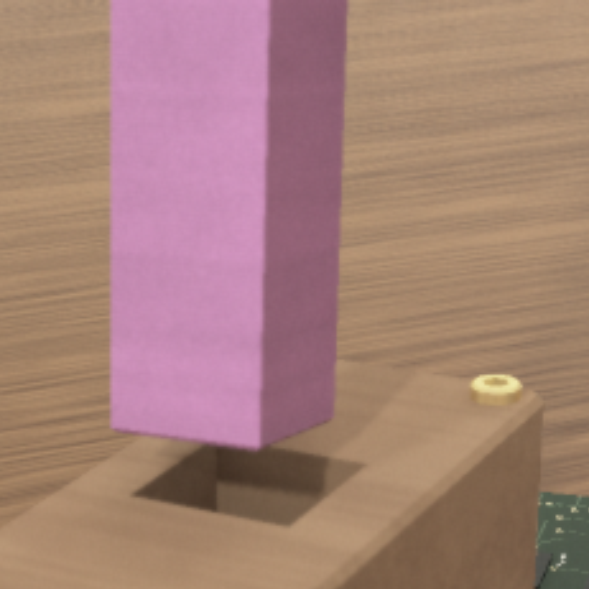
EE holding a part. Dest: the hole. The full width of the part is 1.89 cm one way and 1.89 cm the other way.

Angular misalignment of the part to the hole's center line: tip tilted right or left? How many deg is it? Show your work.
Tip at [224, 427]
30 mm back along its center line: [228, 160]
If it were straight, that would be at [218, 167]
The difference has a component of 9.8 px right
At about 9.13 px/mm, that's 9.8 / 9.13 = 1.1 mm
Its upper end leans asin(1.1 / 30) = 2° that way, so its tip points left
So: Left, 2°
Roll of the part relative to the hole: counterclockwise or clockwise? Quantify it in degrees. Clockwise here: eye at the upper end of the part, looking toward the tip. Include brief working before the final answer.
Across its tip, its midline runs from [157, 418] to [293, 435]
Matched to the hole, that would run from [157, 418] to [293, 436]
So it's rolled about 0°
So: 0°
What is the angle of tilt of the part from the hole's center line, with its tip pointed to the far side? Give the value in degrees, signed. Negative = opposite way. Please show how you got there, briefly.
If it were straight, the part would be seen about 69° from end-on
It's seen about 78° from end-on
Its upper end leans 78 - 69 = 9° to the far side, so its tip points to the near side
So: -9
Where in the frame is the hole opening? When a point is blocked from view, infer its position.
[250, 479]
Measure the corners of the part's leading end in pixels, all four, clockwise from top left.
[117, 432], [194, 405], [327, 422], [257, 450]
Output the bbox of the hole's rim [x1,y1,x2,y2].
[129, 436, 367, 527]
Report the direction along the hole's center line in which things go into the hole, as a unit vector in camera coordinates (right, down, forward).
[0.02, 0.90, 0.44]
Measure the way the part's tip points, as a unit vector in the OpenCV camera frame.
[-0.01, 0.95, 0.30]
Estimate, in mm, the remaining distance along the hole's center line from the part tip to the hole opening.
5.9 mm
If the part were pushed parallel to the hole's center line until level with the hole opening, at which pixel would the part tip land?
[225, 474]
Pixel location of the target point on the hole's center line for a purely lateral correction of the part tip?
[249, 431]
